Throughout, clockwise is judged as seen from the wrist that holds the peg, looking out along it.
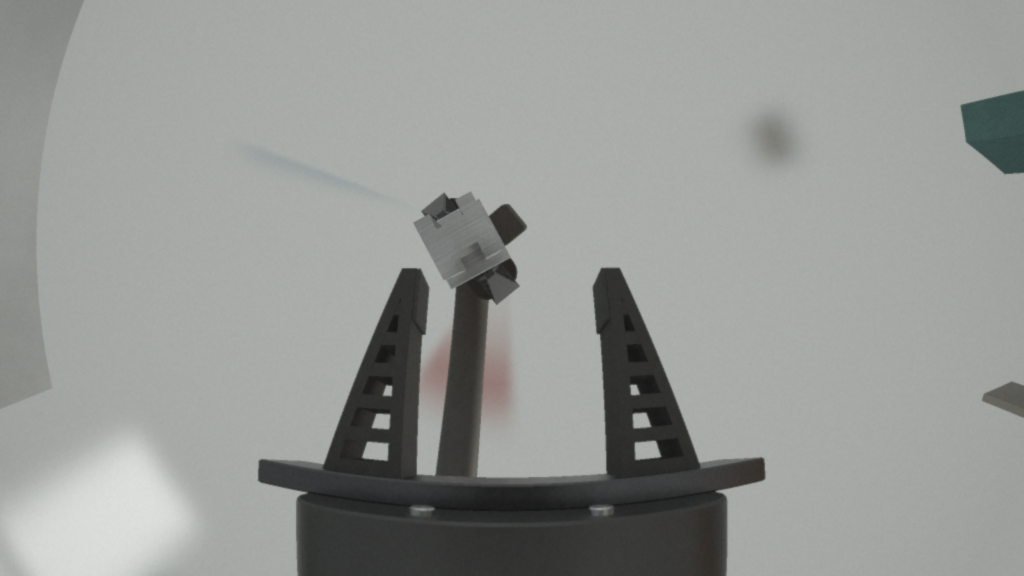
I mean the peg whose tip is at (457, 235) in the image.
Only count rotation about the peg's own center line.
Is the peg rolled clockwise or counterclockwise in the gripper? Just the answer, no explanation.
counterclockwise
